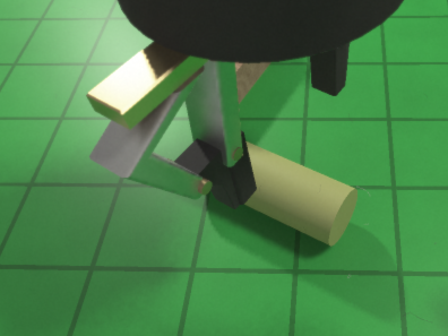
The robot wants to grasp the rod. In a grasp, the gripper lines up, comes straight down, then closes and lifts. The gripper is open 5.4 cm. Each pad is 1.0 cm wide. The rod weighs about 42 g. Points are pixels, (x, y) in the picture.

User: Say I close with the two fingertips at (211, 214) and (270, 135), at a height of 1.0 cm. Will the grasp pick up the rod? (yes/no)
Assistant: yes
